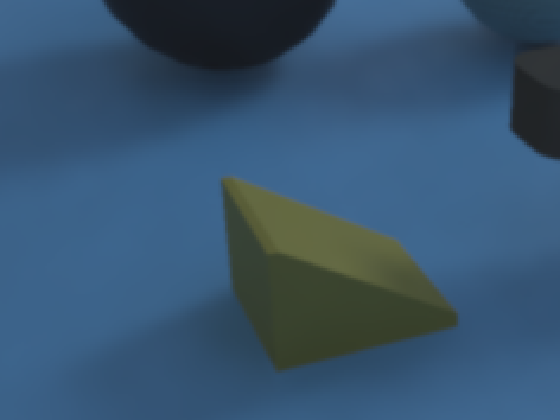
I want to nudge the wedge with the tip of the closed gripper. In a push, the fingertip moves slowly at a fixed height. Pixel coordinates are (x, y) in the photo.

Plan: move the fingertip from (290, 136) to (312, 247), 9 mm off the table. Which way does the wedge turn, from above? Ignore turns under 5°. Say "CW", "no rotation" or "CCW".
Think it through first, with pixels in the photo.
In the photo, it goes mostly down.
The center of mass is at (317, 274).
The push's line passes through the center of mass.
Pushing down, through the center of mass, slides it with almost no turn.
Answer: no rotation
